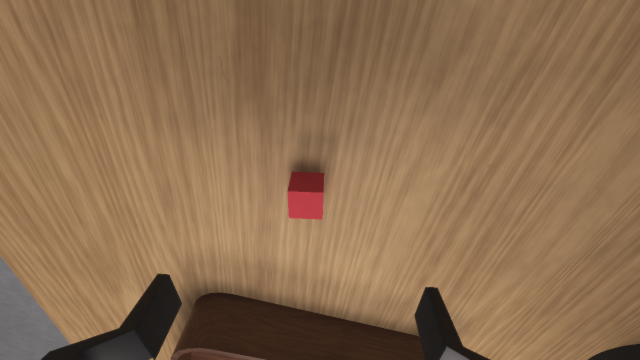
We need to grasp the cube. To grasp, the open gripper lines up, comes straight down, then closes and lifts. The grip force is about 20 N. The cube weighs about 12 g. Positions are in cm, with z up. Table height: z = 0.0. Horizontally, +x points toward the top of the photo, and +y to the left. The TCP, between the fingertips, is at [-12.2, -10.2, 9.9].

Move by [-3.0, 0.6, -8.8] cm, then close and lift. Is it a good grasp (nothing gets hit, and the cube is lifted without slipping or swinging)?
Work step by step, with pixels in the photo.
Open fingertips: [233, 208] and [372, 214]
Their height above the table: 1.1 cm
Way in: clear.
The fingers overlap it by 1.3 cm from their tips.
Width at the pads: 2.3 cm
Once gripped, the pads press on it head-on.
Weight: about 12 g
Center of mass: [306, 195], 1.0 cm horizontally from the middle of where it's gripped
The pads can hold that.
Answer: Yes
